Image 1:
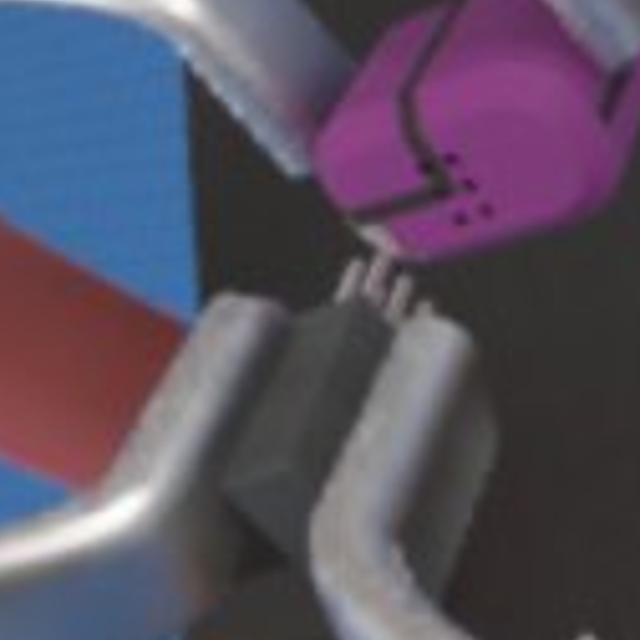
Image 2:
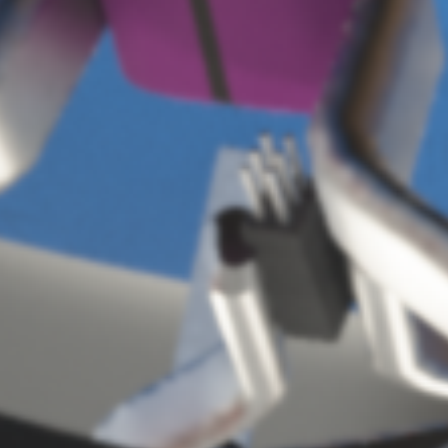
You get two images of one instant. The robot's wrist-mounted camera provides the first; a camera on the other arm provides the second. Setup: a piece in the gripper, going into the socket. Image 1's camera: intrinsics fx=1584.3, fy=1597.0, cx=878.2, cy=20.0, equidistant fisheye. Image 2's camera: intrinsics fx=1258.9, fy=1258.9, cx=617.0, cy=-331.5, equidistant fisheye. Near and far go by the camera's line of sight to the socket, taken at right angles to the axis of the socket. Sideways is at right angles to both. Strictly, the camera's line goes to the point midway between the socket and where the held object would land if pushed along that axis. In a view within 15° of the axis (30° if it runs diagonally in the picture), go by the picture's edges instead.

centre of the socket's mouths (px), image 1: (455, 191)
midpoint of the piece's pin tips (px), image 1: (393, 285)
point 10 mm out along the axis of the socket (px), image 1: (413, 276)
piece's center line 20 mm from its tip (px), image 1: (310, 486)
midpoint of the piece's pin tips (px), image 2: (266, 151)
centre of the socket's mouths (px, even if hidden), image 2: (264, 67)
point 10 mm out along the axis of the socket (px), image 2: (282, 149)
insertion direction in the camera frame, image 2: [-0.02, -0.94, -0.34]
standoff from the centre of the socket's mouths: 10 mm
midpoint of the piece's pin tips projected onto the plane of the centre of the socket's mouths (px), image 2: (247, 65)
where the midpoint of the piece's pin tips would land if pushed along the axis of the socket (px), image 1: (438, 196)

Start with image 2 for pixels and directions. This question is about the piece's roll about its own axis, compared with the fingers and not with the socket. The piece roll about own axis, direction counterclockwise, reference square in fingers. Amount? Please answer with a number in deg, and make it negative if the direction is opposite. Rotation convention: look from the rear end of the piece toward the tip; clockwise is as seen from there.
26

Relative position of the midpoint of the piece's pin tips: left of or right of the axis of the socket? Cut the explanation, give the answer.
left

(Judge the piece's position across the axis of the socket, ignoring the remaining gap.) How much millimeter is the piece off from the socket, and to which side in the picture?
1 mm to the left

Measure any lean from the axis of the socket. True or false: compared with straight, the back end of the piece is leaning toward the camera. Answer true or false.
true

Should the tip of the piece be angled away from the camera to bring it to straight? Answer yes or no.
no

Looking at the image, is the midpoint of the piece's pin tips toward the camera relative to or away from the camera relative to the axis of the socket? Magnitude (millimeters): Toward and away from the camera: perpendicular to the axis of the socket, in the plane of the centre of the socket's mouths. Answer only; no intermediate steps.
away, 1 mm

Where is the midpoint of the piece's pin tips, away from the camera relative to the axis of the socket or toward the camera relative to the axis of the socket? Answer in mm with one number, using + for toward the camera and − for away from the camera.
-1

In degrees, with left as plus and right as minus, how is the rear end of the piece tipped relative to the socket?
-4°

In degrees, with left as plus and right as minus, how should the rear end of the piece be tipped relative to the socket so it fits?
+4°
